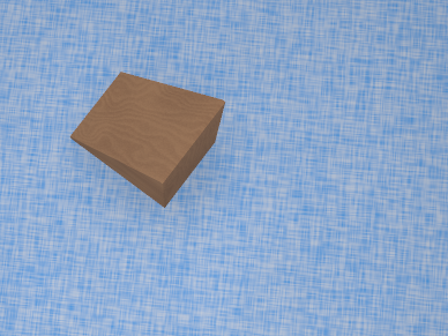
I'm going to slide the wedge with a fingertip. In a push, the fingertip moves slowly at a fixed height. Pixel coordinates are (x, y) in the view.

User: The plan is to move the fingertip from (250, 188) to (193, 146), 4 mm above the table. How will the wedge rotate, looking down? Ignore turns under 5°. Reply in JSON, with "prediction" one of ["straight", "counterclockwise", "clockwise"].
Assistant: {"prediction": "counterclockwise"}
